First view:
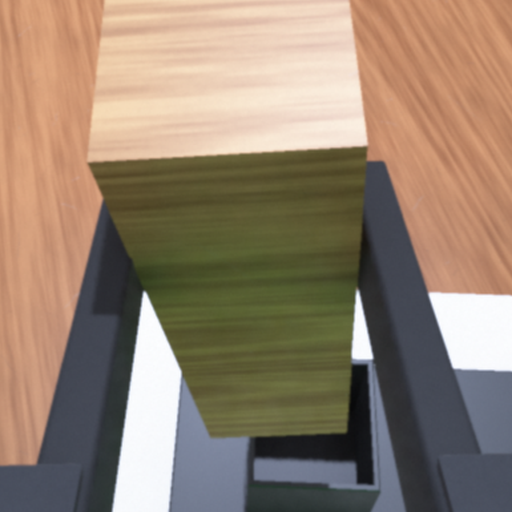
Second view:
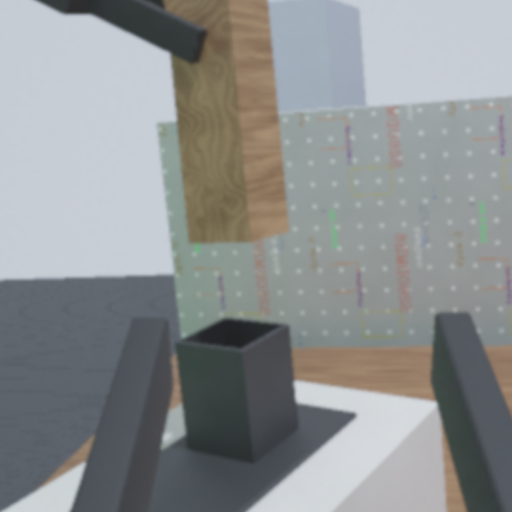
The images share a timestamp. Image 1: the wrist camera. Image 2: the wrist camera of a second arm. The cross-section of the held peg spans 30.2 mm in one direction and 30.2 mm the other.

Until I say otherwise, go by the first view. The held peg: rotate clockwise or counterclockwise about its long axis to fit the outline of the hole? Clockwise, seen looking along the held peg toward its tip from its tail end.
Clockwise
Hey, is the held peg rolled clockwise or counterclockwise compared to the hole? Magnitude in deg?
Counterclockwise, 4 deg
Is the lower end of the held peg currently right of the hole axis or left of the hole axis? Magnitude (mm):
Left, 11 mm
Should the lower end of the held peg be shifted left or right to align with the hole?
Right
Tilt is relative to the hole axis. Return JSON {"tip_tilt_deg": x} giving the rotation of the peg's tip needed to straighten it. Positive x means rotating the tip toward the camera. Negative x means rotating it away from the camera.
{"tip_tilt_deg": 3}
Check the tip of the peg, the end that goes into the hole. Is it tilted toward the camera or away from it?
Away from it
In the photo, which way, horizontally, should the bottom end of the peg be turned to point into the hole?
Left
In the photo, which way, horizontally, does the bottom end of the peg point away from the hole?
Right
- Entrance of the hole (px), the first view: (313, 419)
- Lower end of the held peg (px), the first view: (275, 366)
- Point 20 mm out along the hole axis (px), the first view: (318, 394)
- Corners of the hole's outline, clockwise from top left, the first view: (257, 359), (368, 364), (374, 485), (253, 480)
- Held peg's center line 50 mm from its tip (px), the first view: (262, 281)
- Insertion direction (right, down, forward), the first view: [0.00, 0.65, 0.76]
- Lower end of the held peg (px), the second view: (240, 237)
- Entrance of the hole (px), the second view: (232, 332)
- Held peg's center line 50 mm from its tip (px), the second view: (228, 116)
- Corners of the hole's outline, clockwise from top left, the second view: (179, 340), (225, 318), (284, 324), (241, 349)
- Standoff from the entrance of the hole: 38 mm
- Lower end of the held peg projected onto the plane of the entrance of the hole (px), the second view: (248, 324)
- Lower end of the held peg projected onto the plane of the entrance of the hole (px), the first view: (271, 417)
